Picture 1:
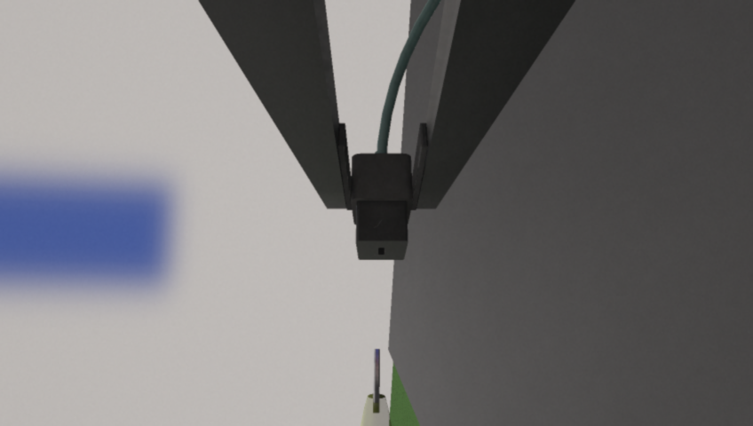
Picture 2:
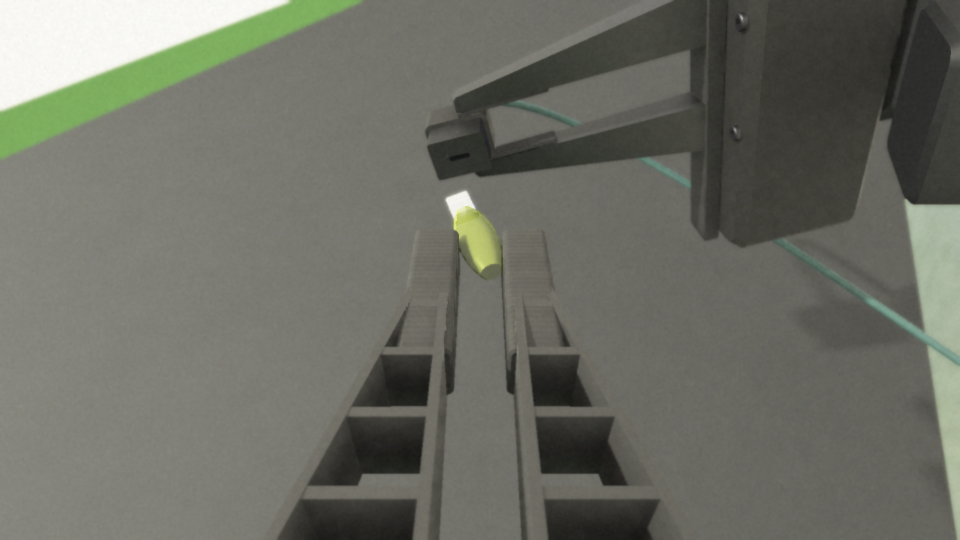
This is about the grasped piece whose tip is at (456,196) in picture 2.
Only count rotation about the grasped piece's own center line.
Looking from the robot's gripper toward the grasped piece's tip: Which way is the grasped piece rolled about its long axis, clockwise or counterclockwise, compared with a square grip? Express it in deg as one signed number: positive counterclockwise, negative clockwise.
16
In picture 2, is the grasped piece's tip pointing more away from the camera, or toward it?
away
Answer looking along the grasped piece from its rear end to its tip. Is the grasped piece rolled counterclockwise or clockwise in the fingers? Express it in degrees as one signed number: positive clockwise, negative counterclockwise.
-16
